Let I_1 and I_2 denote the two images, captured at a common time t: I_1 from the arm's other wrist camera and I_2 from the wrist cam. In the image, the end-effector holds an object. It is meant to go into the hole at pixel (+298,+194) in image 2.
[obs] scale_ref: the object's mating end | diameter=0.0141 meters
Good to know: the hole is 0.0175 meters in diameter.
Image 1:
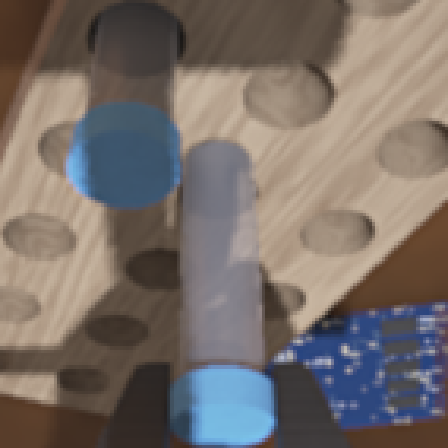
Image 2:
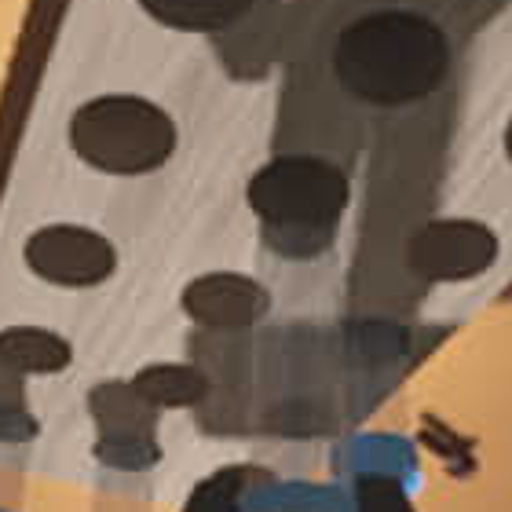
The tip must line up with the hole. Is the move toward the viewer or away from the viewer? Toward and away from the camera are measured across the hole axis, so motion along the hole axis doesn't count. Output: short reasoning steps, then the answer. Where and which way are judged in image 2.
Image 2: tip at (296, 248), hole at (298, 194)
Image 1: tip at (218, 162), hole at (217, 193)
Let g be the gap along the axis, d the offset away from image 2's camera, and s the offset to the right in image 2
s ≈ -0.4 mm
In image 2 it looks 9.5 mm out along the axis: 0.68 g + 0.73 d = 9.5
In image 1 it looks -6.2 mm out along the axis: 0.75 g - 0.67 d + 0.01 s = -6.2
Solving: g = 1.8 mm, d = 11.3 mm
Answer: toward

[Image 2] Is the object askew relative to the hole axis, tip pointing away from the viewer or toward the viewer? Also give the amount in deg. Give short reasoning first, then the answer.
Tip at (296, 248)
50 mm back along its center line: (298, 502)
If it were straight, that would be at (300, 503)
The difference has a component of 1.3 px toward the viewer
At about 3.28 px/mm, that's 1.3 / 3.28 = 0.4 mm
Its tail end leans asin(0.4 / 50) = 0° that way
Answer: 0°

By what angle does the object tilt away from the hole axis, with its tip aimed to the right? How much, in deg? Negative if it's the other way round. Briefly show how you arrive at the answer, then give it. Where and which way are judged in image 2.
Tip at (296, 248)
50 mm back along its center line: (298, 502)
If it were straight, that would be at (300, 503)
The difference has a component of 2.0 px to the left
At about 7.0 px/mm, that's 2.0 / 7.0 = 0.3 mm
Its tail end leans asin(0.3 / 50) = 0° that way
Answer: 0
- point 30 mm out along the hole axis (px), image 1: (218, 311)
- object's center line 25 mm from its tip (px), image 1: (220, 263)
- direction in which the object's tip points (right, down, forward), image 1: [-0.01, -0.87, 0.49]
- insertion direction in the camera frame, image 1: [0.00, -0.87, 0.50]
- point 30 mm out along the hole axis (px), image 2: (300, 334)
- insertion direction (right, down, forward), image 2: [0.00, -0.87, 0.50]
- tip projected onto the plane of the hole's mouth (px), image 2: (296, 241)
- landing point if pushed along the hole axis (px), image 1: (218, 156)
